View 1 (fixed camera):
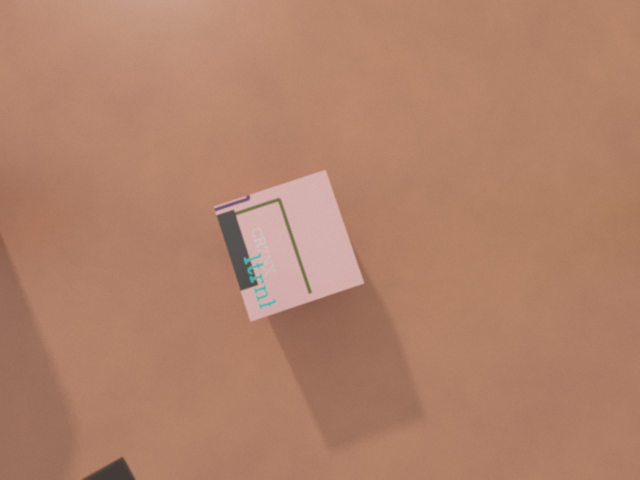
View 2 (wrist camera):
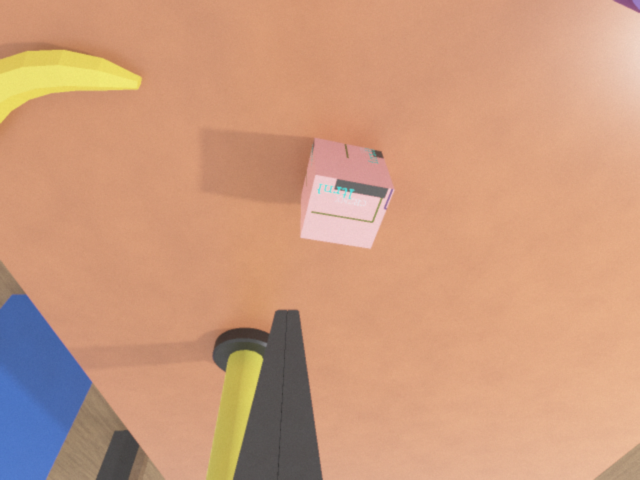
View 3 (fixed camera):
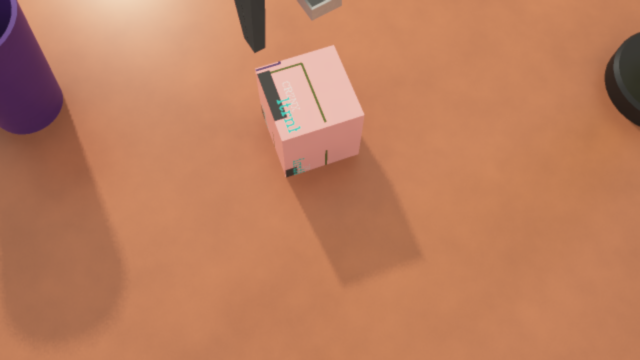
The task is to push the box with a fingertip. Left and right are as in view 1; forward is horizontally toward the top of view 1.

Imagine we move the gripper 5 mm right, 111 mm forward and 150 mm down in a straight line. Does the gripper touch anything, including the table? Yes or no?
No
